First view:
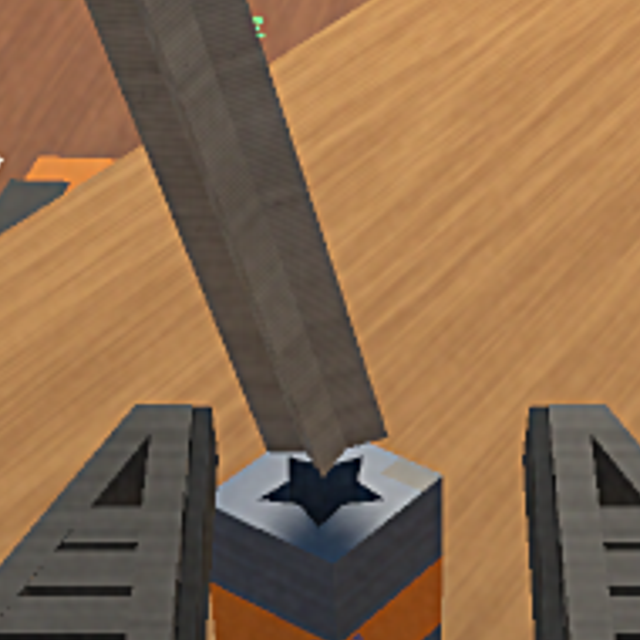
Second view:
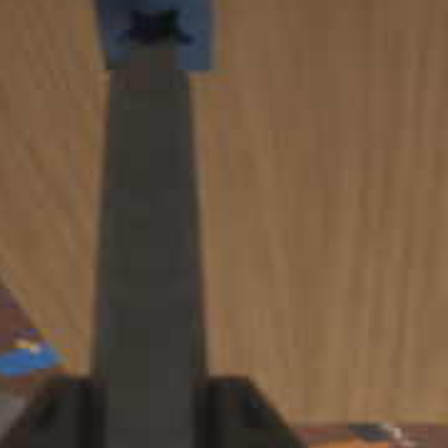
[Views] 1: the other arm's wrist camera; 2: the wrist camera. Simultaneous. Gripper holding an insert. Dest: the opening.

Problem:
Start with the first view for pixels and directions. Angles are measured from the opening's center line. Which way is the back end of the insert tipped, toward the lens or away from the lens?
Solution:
Toward the lens
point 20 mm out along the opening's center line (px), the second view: (148, 109)
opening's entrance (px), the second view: (154, 32)
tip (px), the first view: (330, 433)
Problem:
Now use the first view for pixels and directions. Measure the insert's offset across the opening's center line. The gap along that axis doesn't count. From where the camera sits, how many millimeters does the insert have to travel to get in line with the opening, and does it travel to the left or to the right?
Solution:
1.3 mm, to the left
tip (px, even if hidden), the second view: (149, 65)
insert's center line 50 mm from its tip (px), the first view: (204, 83)
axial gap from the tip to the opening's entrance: 0.79 cm
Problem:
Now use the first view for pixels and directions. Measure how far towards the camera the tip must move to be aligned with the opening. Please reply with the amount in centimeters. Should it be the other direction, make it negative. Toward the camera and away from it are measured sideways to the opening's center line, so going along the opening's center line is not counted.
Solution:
0.05
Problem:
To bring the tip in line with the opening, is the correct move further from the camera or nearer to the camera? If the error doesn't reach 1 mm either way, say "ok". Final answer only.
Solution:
ok
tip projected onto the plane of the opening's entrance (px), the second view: (151, 37)
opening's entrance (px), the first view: (322, 487)
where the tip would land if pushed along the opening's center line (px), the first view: (332, 484)
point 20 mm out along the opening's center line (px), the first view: (315, 351)
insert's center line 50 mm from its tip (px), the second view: (149, 245)
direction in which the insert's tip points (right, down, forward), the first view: [0.24, 0.66, 0.71]
